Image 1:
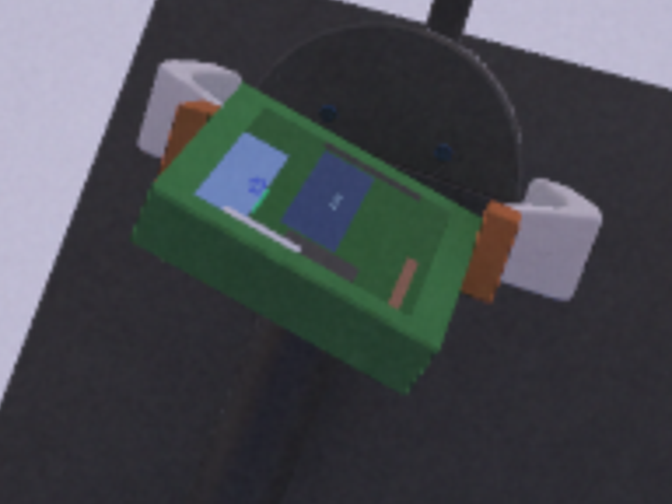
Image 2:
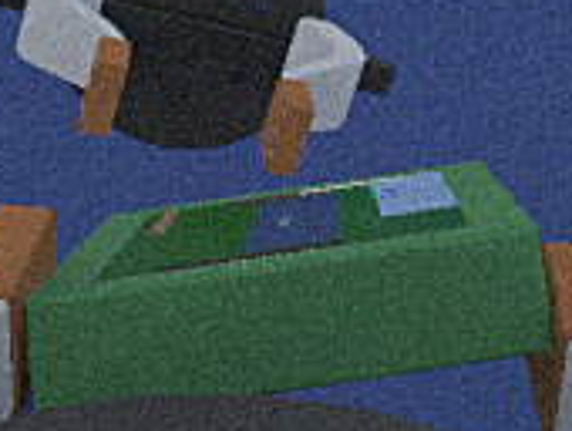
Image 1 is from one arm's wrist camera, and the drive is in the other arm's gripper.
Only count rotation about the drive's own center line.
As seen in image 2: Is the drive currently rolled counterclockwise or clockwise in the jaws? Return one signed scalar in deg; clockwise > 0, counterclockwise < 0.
-12
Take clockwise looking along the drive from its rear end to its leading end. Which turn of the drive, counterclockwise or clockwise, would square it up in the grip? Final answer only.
clockwise
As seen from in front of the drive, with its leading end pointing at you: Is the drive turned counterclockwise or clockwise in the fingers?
clockwise
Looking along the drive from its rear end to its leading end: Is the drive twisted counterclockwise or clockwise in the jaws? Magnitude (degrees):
counterclockwise, 12°
